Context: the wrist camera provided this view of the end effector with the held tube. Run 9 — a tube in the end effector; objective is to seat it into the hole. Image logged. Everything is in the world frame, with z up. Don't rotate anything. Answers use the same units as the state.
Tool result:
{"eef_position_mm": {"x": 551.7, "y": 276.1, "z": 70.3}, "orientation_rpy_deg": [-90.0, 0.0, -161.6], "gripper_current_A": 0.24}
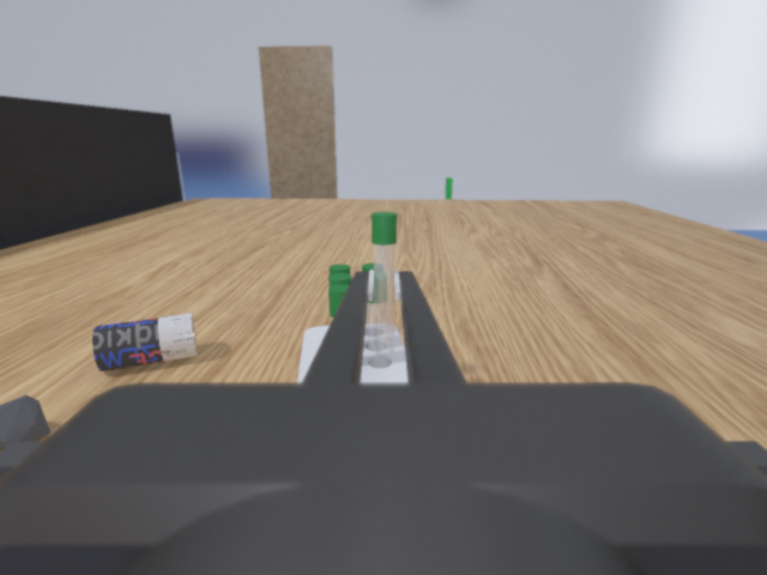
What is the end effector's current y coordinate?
276.1 mm
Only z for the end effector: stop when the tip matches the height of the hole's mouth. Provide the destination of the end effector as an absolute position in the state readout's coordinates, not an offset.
{"x": 551.7, "y": 276.1, "z": 68.2}
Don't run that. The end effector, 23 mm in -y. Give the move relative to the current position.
{"x": 0.0, "y": -23.0, "z": 0.0}
